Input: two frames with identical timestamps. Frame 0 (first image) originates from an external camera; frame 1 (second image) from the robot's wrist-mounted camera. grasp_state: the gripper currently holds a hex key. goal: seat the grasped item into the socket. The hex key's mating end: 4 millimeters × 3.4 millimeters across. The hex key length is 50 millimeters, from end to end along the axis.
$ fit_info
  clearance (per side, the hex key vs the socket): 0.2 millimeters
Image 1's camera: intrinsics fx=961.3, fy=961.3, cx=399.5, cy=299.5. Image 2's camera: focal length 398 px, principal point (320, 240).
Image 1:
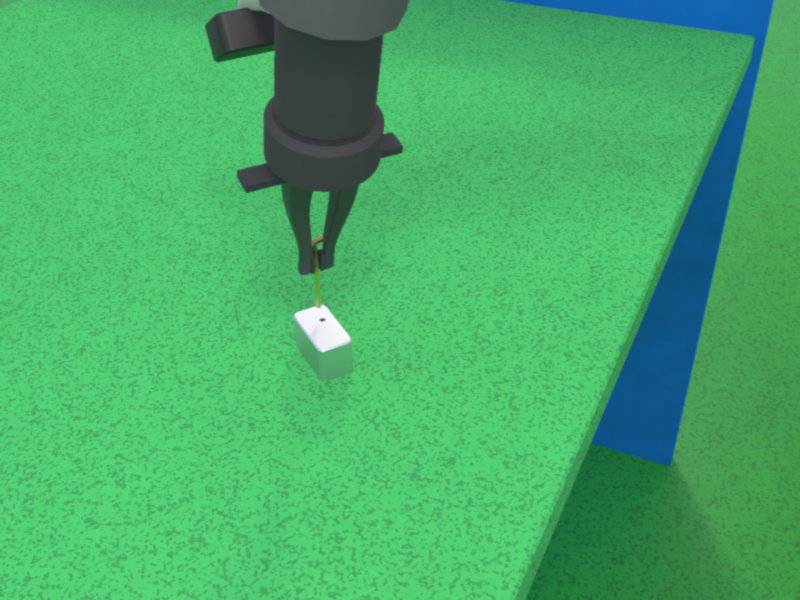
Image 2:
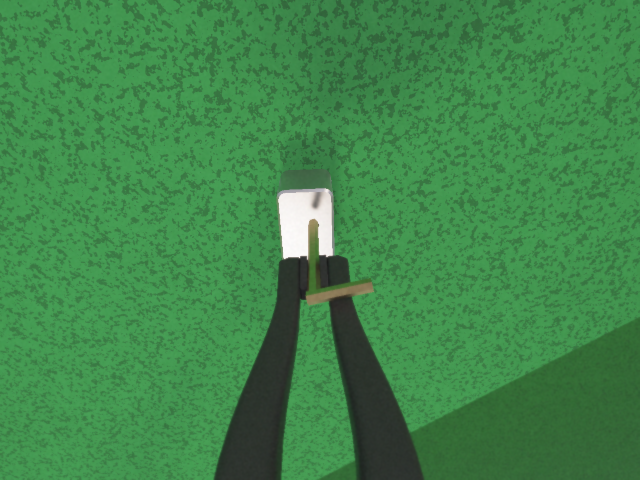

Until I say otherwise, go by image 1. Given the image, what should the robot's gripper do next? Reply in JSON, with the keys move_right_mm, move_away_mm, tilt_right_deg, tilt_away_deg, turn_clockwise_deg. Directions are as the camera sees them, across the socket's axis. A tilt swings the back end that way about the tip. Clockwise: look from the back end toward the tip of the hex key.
{"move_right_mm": 1.9, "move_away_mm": -4.3, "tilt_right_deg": 0, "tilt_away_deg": 0, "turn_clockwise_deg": 12}
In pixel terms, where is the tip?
(318, 307)
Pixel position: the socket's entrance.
(322, 319)
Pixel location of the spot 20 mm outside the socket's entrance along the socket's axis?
(320, 293)
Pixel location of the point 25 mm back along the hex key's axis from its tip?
(316, 274)
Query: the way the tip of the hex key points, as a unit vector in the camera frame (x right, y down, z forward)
[0.01, 0.81, 0.59]
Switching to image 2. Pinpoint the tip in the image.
(313, 222)
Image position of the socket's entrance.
(313, 225)
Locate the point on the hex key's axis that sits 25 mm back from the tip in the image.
(313, 255)
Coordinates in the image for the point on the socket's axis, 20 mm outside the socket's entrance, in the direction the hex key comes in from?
(314, 249)
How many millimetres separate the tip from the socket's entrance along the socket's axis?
6.9 mm
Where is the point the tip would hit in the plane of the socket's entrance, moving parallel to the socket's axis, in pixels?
(313, 215)
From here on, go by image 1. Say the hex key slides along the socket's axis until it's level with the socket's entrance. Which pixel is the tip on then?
(319, 315)
